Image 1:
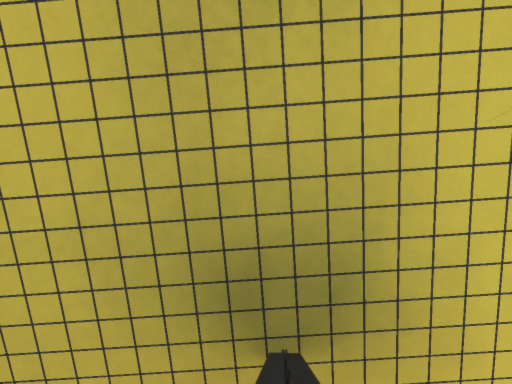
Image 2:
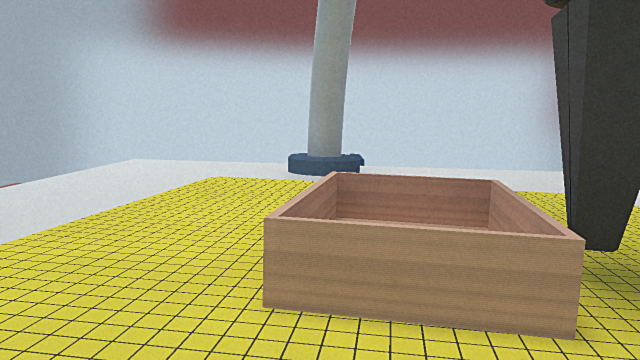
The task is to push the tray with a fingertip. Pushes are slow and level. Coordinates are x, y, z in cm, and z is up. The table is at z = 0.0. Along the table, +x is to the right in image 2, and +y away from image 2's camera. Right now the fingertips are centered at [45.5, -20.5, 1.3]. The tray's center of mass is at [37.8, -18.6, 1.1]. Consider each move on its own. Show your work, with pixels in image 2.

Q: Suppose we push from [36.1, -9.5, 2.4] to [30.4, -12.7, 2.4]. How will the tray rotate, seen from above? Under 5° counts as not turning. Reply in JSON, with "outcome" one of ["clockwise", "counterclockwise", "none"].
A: Center of mass: [410, 238]
Path: [360, 183] to [269, 188]
Looking along the push, its line passes 8.8 cm right of the center of mass.
Pushing on the right turns it counterclockwise.
Answer: {"outcome": "counterclockwise"}

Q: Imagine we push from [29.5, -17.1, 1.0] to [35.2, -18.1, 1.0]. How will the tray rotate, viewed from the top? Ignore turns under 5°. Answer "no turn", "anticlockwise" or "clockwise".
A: Center of mass: [410, 238]
Path: [244, 227] to [355, 235]
Looking along the push, its line passes 0.1 cm right of the center of mass.
That leaves almost no lever to turn it.
Answer: no turn

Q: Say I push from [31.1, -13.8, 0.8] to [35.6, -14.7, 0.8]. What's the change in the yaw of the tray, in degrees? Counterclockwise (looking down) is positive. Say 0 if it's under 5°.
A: Center of mass: [410, 238]
Path: [280, 218] to [358, 223]
Looking along the push, its line passes 3.4 cm left of the center of mass.
Pushing on the left turns it clockwise.
Answer: -14
